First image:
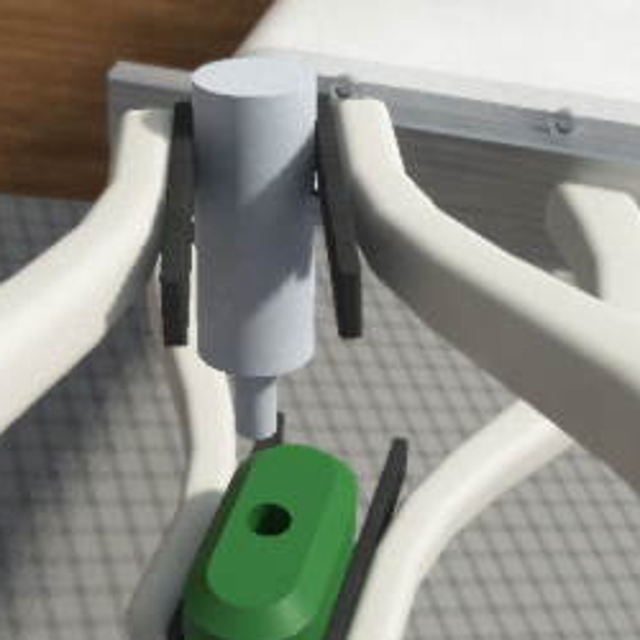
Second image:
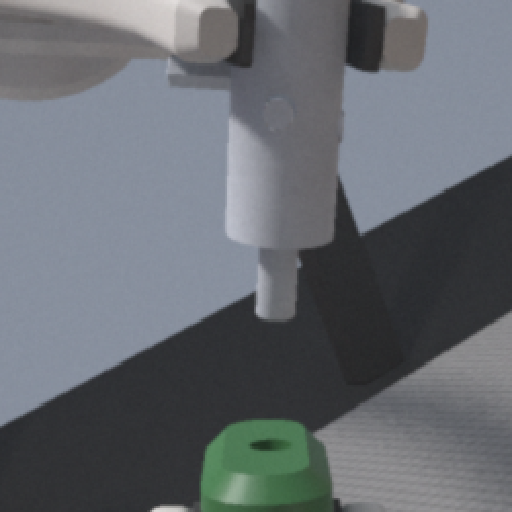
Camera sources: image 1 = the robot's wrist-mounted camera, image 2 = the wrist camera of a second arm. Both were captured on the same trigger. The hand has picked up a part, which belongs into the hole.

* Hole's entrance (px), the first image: (268, 519)
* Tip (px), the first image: (255, 429)
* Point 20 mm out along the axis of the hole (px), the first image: (271, 365)
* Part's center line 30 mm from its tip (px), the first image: (254, 135)
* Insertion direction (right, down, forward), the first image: [-0.01, 0.87, 0.50]
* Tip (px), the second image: (275, 314)
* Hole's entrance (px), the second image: (270, 445)
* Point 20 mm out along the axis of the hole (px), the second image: (266, 256)
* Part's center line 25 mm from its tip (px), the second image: (288, 67)
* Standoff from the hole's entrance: 14 mm
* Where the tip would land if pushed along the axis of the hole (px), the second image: (278, 439)
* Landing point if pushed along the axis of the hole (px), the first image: (254, 533)
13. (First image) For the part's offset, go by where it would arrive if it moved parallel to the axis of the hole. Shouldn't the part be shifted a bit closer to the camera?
No
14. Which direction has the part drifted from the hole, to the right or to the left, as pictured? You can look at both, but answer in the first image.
It has drifted to the left.
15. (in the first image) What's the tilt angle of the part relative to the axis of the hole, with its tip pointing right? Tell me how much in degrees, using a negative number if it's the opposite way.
1
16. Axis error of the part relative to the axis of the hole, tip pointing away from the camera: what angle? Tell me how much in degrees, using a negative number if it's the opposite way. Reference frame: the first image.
-11
